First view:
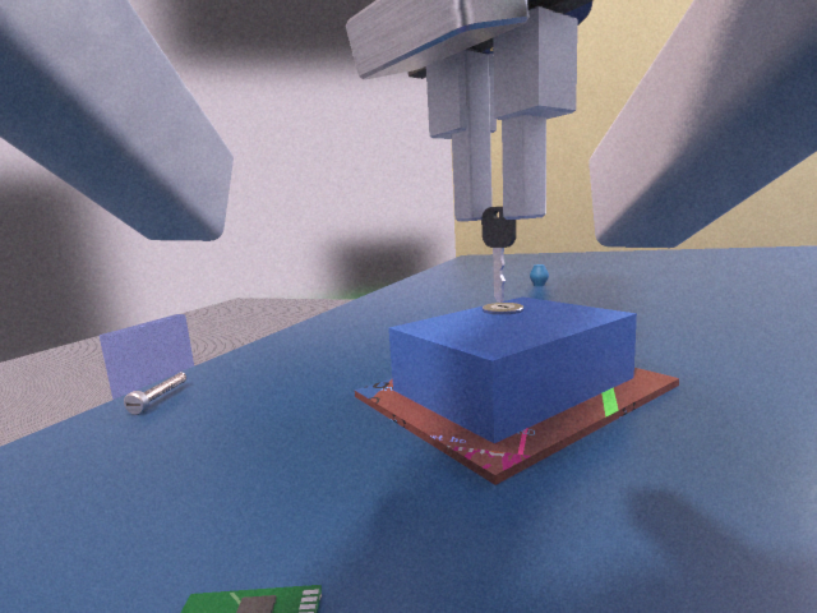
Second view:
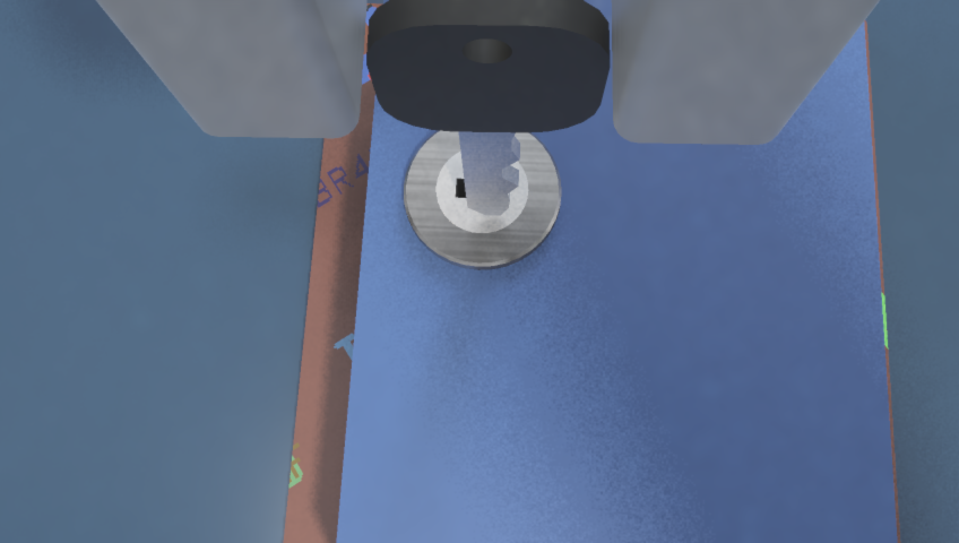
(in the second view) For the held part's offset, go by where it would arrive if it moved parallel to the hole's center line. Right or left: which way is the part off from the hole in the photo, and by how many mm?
Right, 1 mm
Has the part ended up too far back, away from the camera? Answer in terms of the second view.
No
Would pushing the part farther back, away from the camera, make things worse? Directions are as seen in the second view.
No
